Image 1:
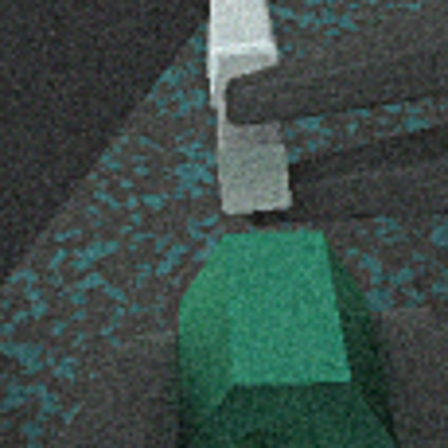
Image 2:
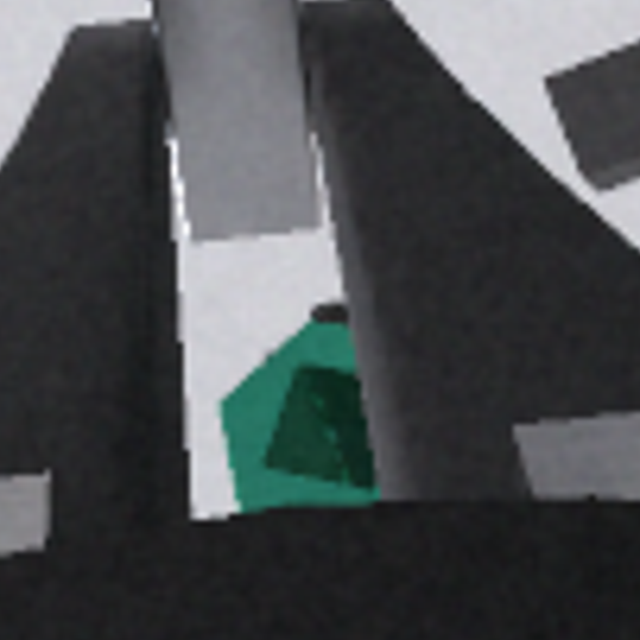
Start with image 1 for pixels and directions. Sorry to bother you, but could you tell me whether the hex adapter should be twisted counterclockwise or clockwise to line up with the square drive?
Clockwise
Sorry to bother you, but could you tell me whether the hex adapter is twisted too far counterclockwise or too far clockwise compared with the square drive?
Counterclockwise
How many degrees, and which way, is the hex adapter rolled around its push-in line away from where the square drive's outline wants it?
24.7° counterclockwise.
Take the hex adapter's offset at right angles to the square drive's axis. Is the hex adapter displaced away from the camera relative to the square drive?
Yes
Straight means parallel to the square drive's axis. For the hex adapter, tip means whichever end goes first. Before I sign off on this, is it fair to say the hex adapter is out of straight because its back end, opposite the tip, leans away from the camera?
Yes
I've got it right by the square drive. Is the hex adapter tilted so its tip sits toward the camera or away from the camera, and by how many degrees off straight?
Tip toward the camera, 10.5°
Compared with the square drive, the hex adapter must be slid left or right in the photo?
Left
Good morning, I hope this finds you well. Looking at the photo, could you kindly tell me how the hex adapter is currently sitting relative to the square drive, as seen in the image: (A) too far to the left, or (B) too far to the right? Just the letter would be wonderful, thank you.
B
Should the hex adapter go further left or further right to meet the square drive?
left
